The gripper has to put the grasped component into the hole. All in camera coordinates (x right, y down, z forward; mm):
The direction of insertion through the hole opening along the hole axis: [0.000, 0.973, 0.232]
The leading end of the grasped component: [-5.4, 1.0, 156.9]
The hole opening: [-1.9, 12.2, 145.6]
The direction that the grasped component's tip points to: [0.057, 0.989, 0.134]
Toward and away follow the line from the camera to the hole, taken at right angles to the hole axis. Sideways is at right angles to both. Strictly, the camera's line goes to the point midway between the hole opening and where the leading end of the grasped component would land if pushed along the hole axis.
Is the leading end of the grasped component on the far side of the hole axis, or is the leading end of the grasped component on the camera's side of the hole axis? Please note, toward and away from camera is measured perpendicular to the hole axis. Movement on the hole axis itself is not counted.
far side
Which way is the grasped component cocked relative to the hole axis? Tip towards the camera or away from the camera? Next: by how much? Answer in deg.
towards, 6 degrees
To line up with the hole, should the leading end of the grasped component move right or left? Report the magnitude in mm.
right, 3.2 mm
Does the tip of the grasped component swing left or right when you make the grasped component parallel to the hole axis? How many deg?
left, 3 degrees
